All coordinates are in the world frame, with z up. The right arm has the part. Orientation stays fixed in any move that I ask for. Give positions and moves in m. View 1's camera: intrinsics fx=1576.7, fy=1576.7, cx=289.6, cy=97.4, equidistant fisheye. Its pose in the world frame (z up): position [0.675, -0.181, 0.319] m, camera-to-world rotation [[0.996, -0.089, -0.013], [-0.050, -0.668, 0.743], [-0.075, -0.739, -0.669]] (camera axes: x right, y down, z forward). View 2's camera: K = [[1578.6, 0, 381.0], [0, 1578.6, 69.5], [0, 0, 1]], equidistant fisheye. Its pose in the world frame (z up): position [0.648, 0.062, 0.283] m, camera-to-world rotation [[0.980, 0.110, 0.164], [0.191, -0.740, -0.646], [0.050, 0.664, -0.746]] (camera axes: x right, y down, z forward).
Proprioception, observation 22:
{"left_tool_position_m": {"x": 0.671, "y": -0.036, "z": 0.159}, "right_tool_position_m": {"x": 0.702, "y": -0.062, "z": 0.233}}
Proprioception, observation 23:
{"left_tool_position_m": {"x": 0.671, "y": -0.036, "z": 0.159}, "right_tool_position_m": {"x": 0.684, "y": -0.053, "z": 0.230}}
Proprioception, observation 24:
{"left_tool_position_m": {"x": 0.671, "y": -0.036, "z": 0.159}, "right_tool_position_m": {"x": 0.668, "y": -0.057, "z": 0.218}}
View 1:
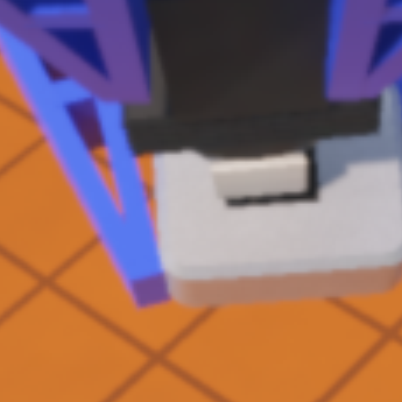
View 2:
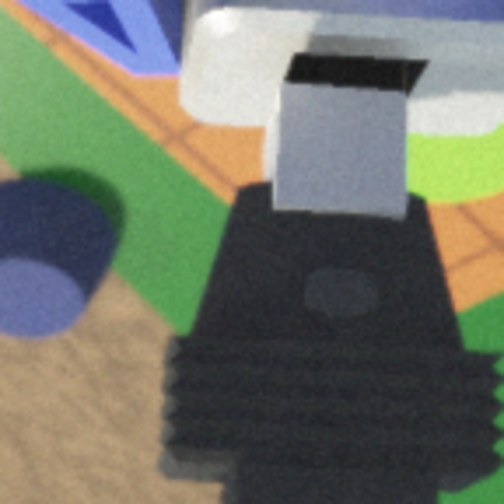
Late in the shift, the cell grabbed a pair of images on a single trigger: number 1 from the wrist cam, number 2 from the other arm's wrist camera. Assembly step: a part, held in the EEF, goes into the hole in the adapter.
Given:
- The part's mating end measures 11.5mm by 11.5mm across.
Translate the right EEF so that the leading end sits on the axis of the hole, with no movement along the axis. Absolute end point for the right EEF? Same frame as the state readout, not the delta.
{"x": 0.670, "y": -0.057, "z": 0.218}
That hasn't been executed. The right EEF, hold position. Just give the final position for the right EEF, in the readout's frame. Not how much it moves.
{"x": 0.668, "y": -0.057, "z": 0.218}
